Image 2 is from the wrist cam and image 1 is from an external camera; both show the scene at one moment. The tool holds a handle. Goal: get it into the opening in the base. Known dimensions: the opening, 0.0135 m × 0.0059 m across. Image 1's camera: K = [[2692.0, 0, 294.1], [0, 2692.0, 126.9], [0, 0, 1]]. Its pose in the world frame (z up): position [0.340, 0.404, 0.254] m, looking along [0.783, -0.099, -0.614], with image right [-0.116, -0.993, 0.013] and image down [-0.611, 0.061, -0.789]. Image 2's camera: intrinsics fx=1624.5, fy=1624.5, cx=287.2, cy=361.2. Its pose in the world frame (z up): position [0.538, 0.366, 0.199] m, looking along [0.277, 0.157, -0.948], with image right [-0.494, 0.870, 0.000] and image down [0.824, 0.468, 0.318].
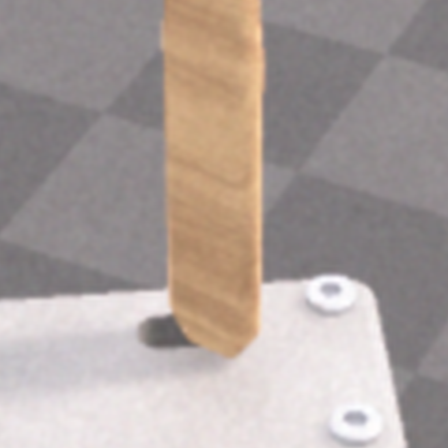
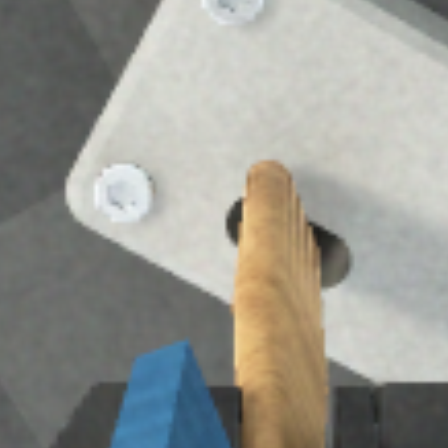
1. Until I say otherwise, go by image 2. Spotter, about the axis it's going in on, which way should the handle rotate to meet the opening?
Counterclockwise

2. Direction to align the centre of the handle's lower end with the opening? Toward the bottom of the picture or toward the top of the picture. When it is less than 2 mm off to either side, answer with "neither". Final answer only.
down

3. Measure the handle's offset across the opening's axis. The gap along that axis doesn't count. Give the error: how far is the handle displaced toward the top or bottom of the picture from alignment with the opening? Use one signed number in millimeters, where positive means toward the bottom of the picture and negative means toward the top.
-3 mm

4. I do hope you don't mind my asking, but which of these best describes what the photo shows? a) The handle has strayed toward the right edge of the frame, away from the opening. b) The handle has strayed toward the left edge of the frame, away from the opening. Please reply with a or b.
b

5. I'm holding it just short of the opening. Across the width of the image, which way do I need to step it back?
To the right.

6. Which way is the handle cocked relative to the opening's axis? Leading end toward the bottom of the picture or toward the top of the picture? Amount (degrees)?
0.0°

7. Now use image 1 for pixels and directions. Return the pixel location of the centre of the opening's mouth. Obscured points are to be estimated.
(193,329)

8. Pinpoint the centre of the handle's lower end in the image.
(214,342)

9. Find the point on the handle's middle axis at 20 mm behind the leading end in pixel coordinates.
(213,209)

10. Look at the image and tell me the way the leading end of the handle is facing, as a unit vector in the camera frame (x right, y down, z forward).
[-0.01, 0.79, 0.61]

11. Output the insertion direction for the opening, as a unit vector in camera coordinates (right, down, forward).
[-0.01, 0.79, 0.61]

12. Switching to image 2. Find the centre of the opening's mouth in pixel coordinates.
(288,242)

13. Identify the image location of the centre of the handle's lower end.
(282,208)

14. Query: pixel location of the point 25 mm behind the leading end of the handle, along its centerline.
(281,277)

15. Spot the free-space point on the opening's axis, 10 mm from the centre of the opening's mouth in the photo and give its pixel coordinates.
(288,269)

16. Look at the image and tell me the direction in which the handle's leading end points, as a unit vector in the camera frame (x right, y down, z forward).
[0.00, -0.32, 0.95]

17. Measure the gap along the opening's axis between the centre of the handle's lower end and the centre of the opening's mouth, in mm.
0

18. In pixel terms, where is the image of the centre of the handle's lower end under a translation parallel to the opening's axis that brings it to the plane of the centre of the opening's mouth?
(282,208)

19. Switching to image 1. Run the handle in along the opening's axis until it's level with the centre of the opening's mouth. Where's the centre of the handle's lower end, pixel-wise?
(214,343)
